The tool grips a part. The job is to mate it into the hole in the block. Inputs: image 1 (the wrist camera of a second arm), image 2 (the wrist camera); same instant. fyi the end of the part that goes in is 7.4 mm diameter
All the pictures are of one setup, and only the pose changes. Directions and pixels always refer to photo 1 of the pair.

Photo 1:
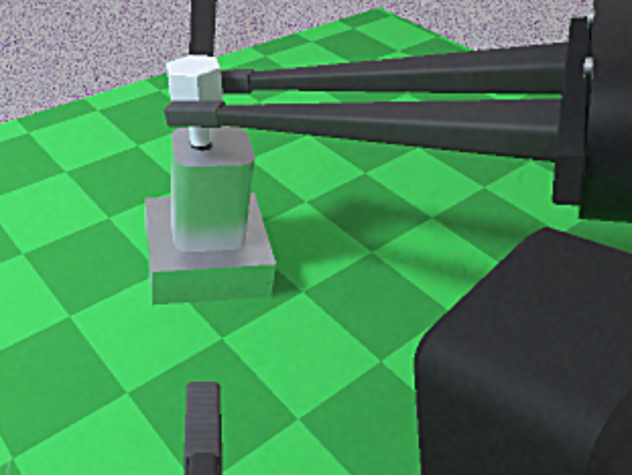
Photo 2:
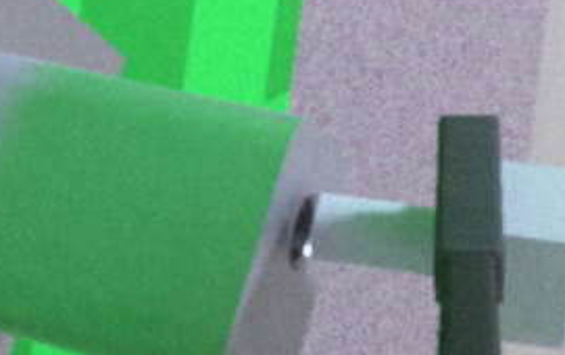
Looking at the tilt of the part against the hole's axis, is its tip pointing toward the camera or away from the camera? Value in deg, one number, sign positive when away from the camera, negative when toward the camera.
-7
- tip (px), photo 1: (200, 141)
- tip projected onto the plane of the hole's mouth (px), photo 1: (200, 145)
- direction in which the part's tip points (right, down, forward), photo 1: [0.08, 0.84, 0.53]

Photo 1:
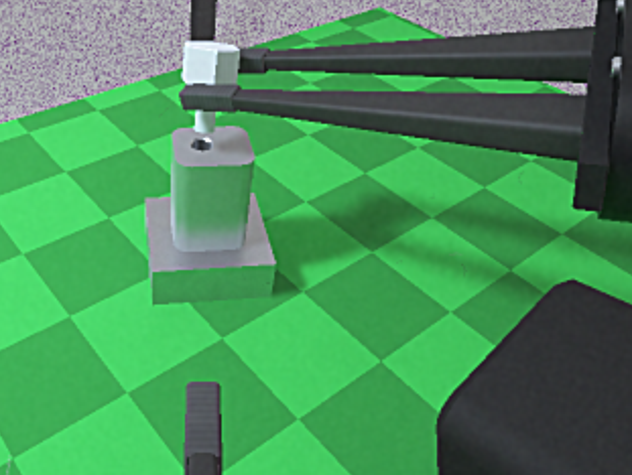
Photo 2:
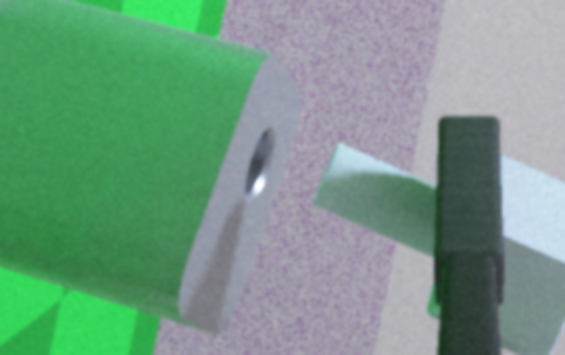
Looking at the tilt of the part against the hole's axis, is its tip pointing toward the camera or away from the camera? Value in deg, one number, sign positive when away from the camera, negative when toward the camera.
-18
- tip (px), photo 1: (204, 130)
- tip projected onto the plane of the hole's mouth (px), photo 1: (203, 151)
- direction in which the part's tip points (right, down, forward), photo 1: [-0.09, 0.93, 0.36]

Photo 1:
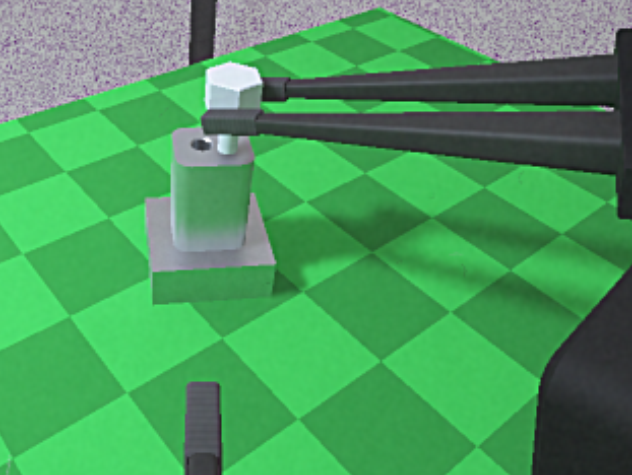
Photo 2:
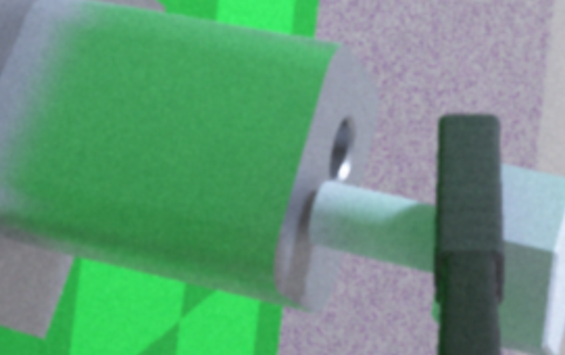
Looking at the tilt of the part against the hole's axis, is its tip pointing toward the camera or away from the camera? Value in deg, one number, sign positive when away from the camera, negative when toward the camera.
-1
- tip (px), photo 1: (227, 149)
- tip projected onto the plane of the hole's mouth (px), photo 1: (227, 151)
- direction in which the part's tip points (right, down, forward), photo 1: [-0.06, 0.78, 0.62]

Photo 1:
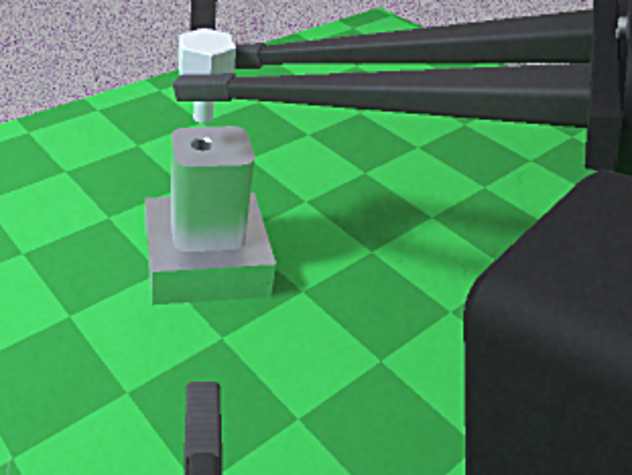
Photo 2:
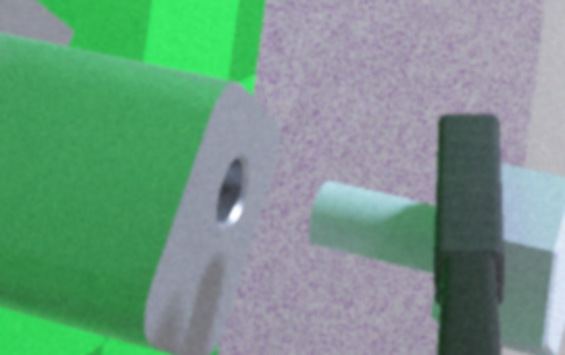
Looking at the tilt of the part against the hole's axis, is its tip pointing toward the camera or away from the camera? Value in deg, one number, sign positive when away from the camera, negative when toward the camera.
0
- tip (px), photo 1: (203, 117)
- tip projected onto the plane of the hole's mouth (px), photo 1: (201, 144)
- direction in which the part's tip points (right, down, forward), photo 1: [-0.04, 0.78, 0.63]

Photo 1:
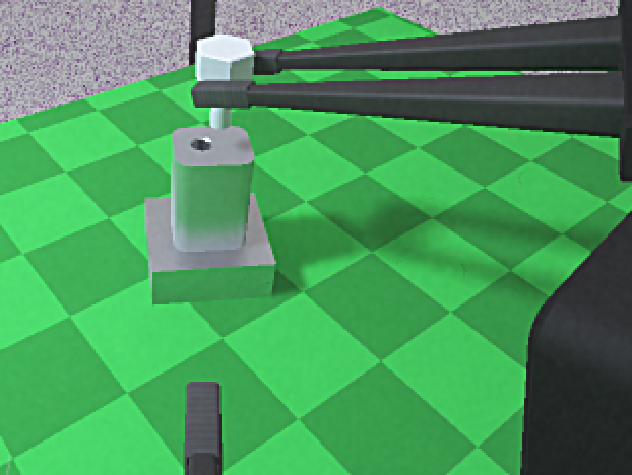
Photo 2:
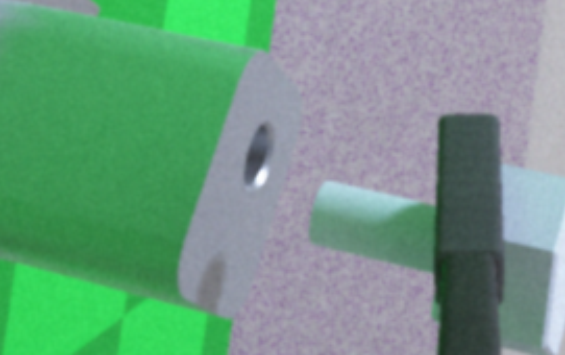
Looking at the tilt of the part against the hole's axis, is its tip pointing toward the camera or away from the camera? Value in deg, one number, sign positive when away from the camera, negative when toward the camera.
0
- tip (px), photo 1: (220, 123)
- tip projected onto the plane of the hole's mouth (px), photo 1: (218, 150)
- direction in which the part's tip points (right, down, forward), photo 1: [-0.04, 0.78, 0.63]
